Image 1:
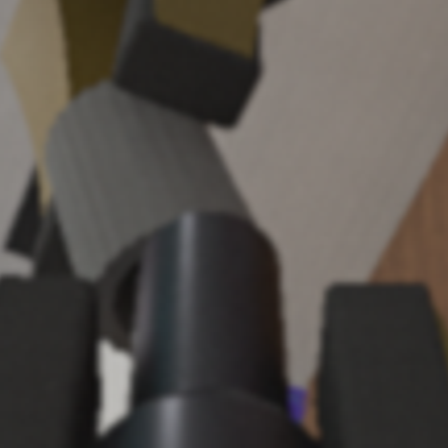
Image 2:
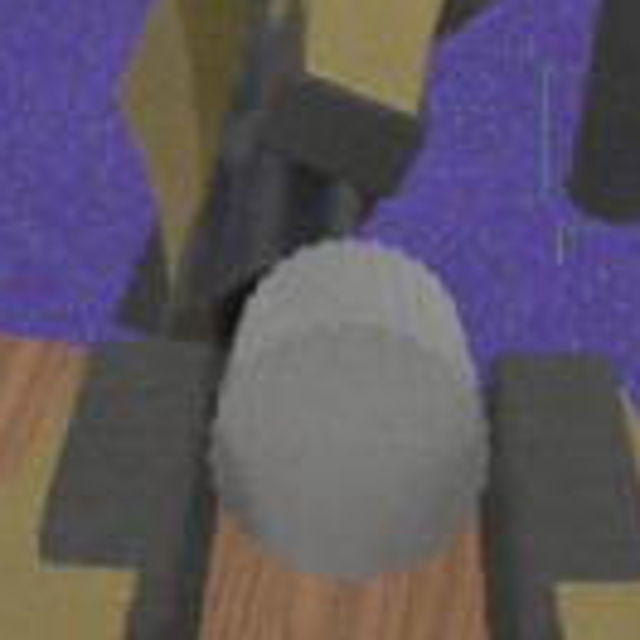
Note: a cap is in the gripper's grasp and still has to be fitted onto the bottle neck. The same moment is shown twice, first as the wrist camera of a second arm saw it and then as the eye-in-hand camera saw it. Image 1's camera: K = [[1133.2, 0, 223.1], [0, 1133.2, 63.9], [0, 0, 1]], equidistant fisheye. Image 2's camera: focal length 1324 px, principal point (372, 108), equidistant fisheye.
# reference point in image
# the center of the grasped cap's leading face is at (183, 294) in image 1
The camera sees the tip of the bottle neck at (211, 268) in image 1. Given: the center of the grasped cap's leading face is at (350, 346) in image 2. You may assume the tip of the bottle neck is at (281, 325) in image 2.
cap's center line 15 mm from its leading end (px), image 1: (138, 182)
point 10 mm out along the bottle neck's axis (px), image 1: (212, 198)
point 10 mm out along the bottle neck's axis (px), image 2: (271, 412)
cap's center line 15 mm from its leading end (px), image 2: (349, 420)
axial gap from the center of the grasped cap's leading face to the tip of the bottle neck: 2.6 mm
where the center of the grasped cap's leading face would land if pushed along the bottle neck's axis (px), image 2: (351, 324)
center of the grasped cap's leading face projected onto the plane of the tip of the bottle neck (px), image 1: (182, 314)

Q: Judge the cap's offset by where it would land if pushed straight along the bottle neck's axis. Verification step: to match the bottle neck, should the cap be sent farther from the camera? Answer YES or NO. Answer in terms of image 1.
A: NO

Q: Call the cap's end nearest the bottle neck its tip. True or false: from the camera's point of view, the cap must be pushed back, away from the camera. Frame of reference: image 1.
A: False

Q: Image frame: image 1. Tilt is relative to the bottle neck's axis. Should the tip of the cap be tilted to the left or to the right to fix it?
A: The tip should be tilted to the left.

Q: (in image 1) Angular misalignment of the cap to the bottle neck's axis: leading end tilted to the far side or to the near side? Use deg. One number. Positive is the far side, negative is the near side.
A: 6

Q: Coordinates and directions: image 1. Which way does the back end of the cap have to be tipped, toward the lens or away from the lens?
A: Away from the lens

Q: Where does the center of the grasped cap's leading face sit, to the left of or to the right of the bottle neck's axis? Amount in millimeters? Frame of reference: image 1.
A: 2.0 mm left
